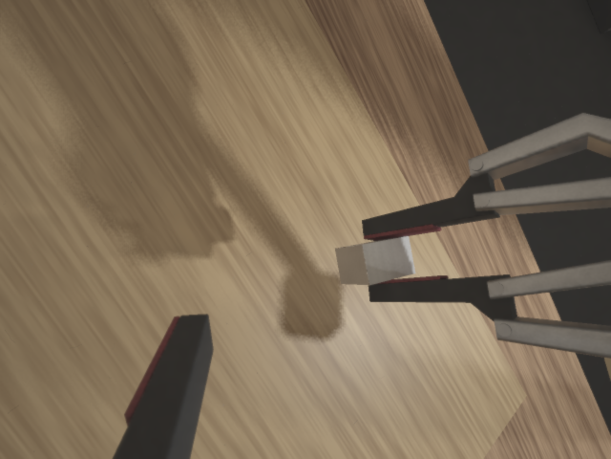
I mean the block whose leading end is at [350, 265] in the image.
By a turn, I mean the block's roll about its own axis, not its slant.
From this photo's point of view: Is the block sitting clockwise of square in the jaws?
Yes
